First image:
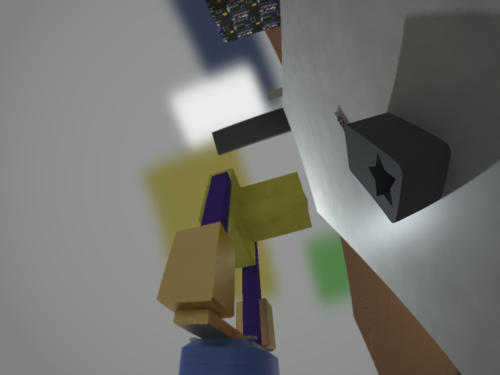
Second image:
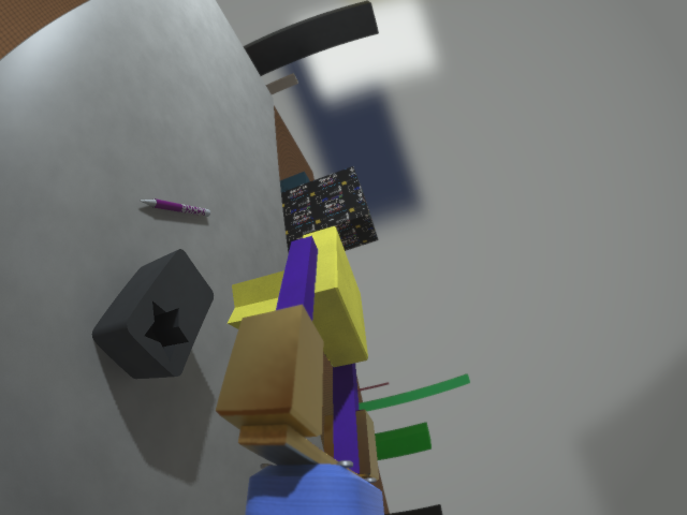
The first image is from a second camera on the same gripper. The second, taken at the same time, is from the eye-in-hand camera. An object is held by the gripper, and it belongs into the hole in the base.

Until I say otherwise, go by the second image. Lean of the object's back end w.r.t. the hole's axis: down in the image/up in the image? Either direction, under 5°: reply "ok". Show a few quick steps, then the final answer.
Tip at (245, 316)
50 mm back along its center line: (317, 300)
If it were straight, that would be at (315, 297)
The difference has a component of 2.7 px down in the image
At about 1.68 px/mm, that's 2.7 / 1.68 = 1.6 mm
Its back end leans asin(1.6 / 50) = 2° that way, so its tip points up in the image
Final answer: ok
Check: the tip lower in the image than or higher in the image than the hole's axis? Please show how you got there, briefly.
Tip at (245, 316), hole at (167, 329)
Gap along the axis ≈ 70.3 mm
Pushed straight in, it lands at (174, 333)
Its miss has a component of 5.4 px down in the image
Scale that way ≈ 1.31 px/mm
Offset = 5.4 / 1.31 = 4.1 mm
Final answer: Lower
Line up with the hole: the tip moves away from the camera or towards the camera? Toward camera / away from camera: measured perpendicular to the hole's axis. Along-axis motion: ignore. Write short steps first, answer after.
The second image: tip at (245, 316), hole at (167, 329)
The first image: tip at (303, 199), hole at (381, 180)
Let g be the gap along the axis, d the offset away from the second image's camera, and s the offset downward in the second image
s ≈ 4.1 mm
In the second image it looks 51.8 mm out along the axis: 0.67 g + 0.74 d - 0.01 s = 51.8
In the first image it looks -6.8 mm across the axis (down is positive): -0.99 d - 0.16 s = -6.8
Solving: g = 70.5 mm, d = 6.2 mm
Final answer: Towards
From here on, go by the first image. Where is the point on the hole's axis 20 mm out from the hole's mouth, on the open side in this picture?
(362, 188)
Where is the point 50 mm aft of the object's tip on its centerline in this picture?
(243, 215)
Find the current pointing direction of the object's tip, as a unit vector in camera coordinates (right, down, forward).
[0.95, -0.27, -0.14]
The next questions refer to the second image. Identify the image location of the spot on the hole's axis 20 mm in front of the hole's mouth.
(184, 325)
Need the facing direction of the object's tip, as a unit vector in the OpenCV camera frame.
[-0.95, 0.27, 0.14]
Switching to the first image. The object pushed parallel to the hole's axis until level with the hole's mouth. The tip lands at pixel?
(380, 172)
